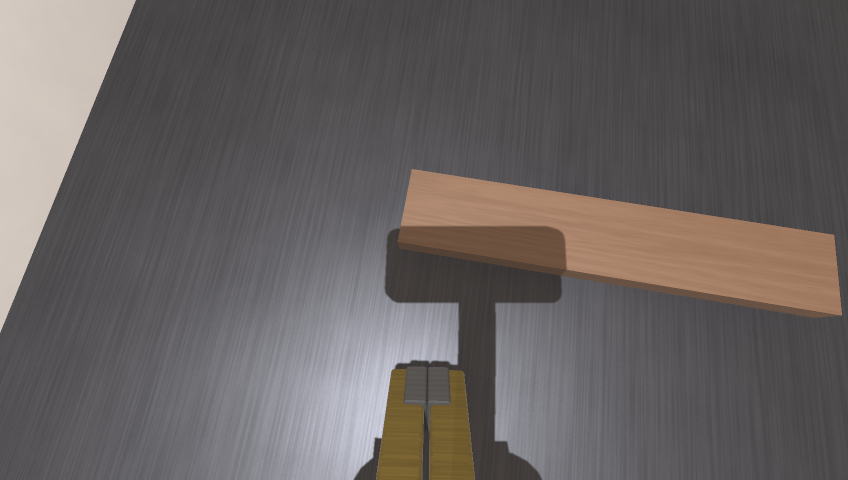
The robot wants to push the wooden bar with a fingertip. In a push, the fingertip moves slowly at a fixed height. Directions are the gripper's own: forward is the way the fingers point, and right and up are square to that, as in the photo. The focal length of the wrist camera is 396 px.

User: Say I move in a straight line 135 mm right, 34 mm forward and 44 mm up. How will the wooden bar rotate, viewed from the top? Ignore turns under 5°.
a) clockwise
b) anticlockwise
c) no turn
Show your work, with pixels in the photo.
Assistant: The push goes from [427, 381] to [733, 256].
In the photo, it goes mostly right.
The center of mass is at [608, 242].
The push's line passes below the center of mass.
Pushing right, below the center of mass, turns it counterclockwise.
Answer: b
